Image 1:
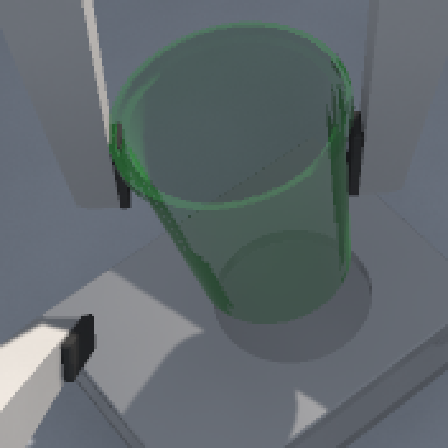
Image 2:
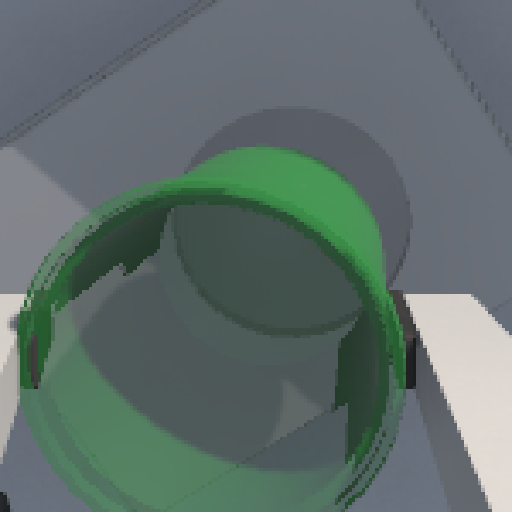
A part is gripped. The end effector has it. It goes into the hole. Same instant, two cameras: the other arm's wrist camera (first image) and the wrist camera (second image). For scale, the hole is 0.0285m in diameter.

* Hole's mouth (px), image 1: [292, 294]
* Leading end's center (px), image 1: [274, 258]
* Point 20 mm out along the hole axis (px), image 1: [285, 229]
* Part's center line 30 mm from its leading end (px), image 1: [239, 146]
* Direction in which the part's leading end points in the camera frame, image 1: [0.11, 0.50, 0.86]
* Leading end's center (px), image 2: [266, 260]
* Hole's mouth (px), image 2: [291, 224]
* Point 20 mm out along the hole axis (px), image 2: [286, 271]
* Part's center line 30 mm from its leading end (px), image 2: [222, 344]
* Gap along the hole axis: 13.0 mm
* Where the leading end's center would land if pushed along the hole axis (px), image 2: [271, 230]
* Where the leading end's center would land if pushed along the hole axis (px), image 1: [279, 298]

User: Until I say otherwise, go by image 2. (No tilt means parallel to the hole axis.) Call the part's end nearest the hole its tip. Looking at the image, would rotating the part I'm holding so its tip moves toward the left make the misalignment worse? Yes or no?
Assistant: No

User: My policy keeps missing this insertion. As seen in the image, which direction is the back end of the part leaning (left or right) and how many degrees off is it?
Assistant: Left, 6 degrees

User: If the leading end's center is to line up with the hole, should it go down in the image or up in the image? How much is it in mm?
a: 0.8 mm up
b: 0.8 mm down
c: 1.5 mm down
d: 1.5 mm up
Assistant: a

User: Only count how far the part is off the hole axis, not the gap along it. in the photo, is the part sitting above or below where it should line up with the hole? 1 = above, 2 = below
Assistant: 2
